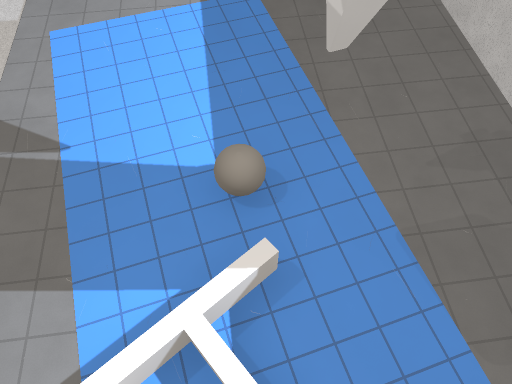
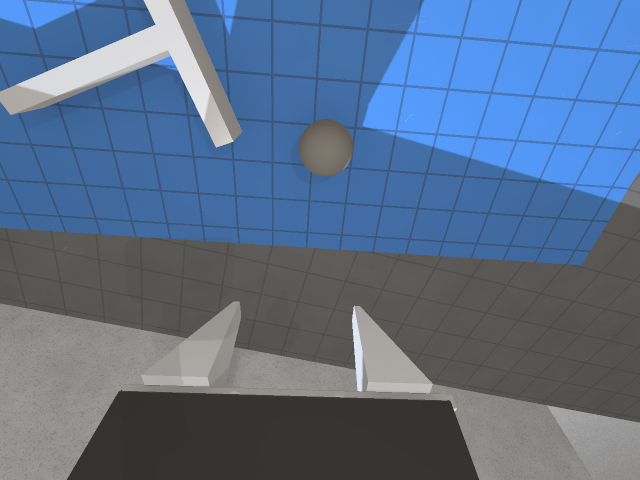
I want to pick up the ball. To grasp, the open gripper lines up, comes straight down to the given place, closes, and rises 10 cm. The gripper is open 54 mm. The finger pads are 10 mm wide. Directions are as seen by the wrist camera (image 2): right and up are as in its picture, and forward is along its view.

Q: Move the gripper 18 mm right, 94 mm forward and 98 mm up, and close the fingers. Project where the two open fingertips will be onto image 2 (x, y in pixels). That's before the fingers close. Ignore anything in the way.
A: [293, 155] and [362, 158]

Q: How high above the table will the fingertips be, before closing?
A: 24 mm

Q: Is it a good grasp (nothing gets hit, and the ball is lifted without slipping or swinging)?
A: Yes
